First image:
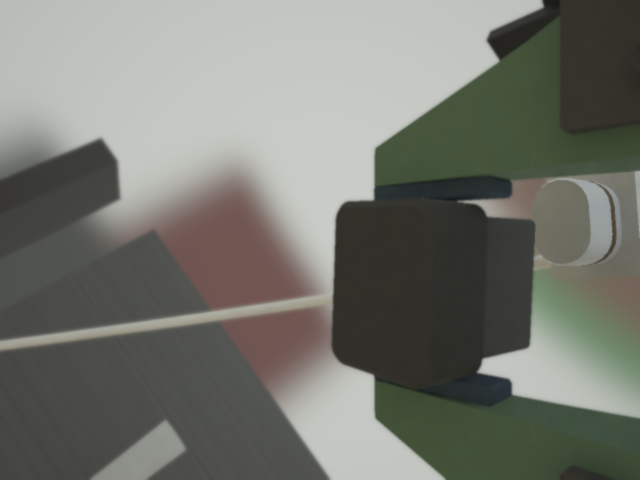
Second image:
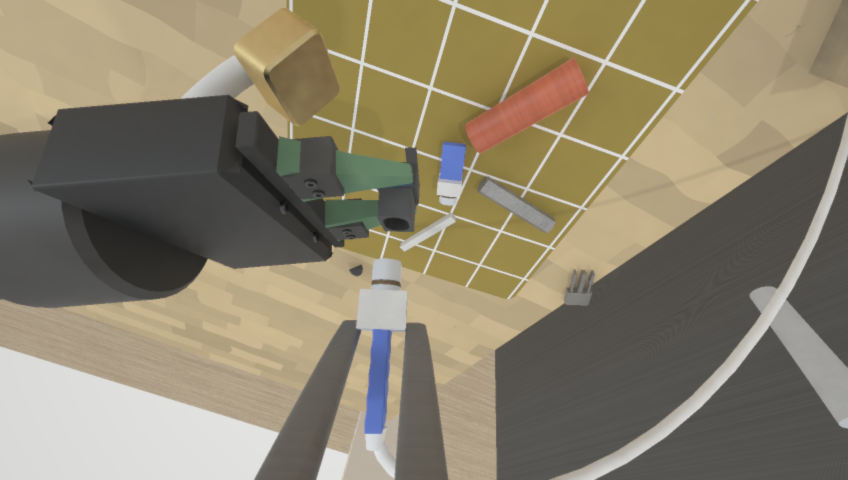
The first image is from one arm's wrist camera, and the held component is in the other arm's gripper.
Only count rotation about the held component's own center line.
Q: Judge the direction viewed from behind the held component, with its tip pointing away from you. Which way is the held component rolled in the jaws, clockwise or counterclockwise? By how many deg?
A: 0 degrees
